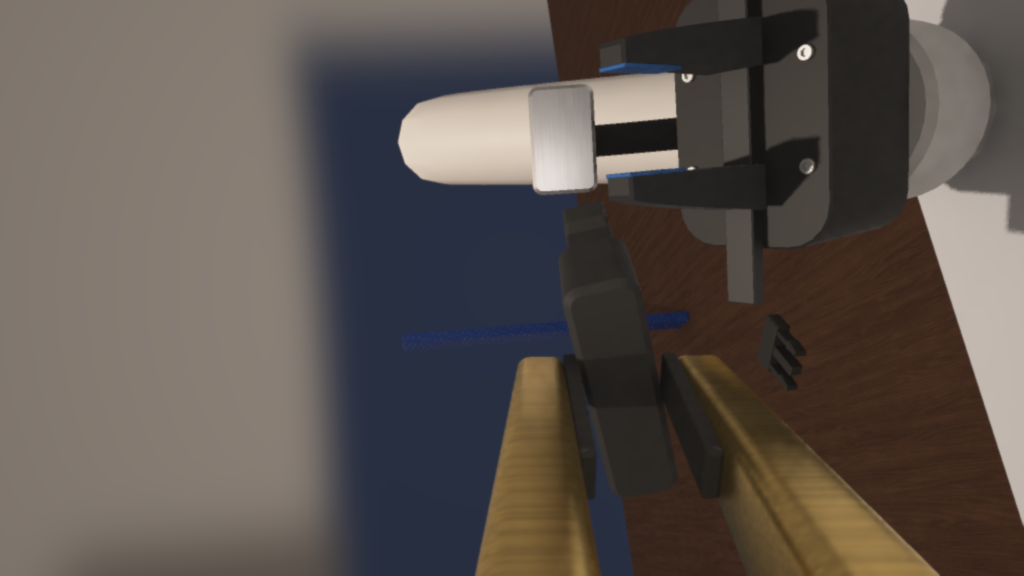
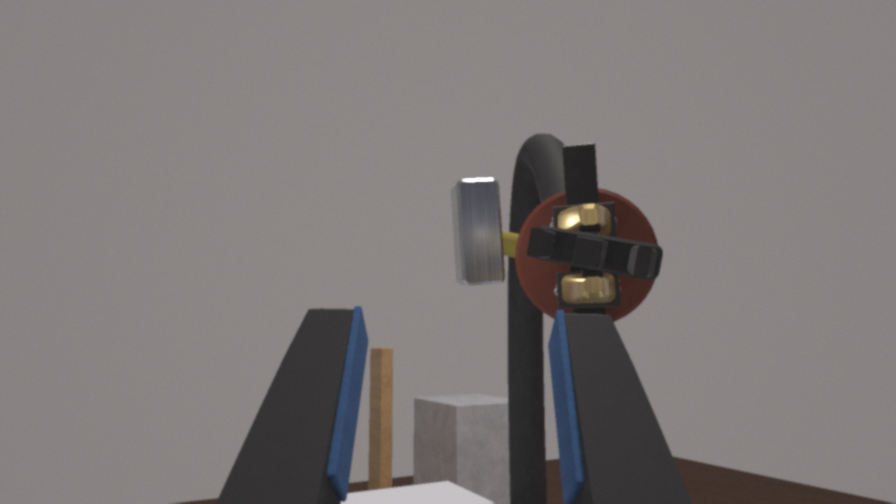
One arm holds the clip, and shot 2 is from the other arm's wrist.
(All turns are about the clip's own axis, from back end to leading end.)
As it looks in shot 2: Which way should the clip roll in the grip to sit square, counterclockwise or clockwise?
counterclockwise
